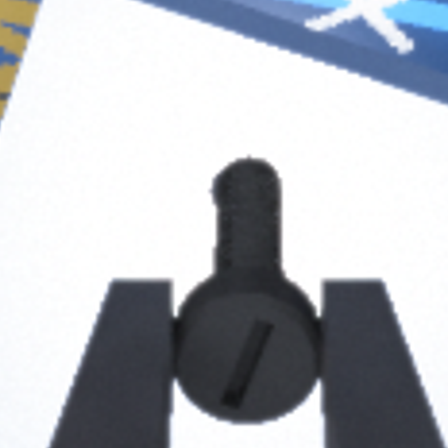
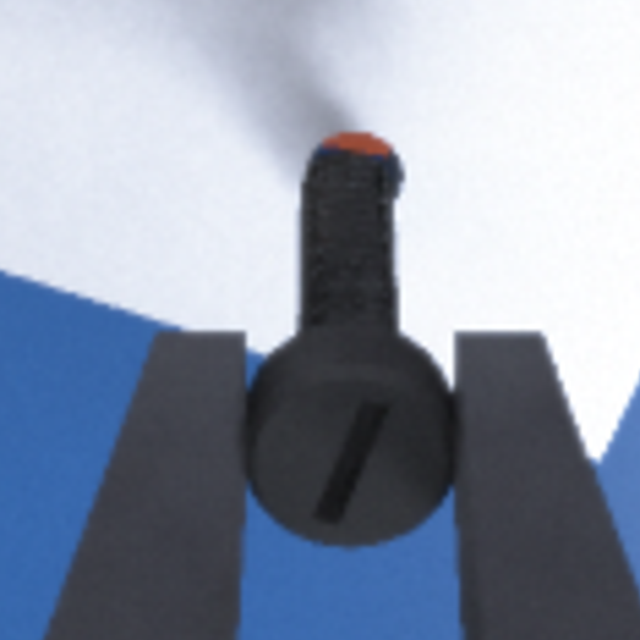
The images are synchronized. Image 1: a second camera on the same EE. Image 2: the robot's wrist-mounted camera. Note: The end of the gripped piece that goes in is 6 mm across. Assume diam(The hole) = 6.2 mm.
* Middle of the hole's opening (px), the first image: (243, 191)
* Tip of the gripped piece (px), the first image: (249, 183)
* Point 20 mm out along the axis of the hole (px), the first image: (243, 301)
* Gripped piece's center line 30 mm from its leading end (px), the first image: (246, 352)
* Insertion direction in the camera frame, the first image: [0.00, -0.43, 0.90]
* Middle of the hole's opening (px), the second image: (354, 176)
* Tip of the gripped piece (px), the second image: (346, 190)
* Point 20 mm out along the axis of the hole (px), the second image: (355, 330)
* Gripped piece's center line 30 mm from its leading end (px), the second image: (350, 445)
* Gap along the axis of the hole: 0.2 mm
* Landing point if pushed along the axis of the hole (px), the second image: (346, 188)
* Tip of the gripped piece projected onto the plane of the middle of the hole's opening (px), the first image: (249, 182)
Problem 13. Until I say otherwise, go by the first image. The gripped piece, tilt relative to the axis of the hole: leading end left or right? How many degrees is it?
Right, 0.5°
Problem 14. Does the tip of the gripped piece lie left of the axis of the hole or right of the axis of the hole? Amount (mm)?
Right, 0.5 mm
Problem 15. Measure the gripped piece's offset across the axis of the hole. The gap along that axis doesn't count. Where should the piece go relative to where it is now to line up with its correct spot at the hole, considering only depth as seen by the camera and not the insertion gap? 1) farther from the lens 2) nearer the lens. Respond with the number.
1
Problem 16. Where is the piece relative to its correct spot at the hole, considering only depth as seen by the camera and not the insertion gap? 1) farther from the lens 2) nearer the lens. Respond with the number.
2
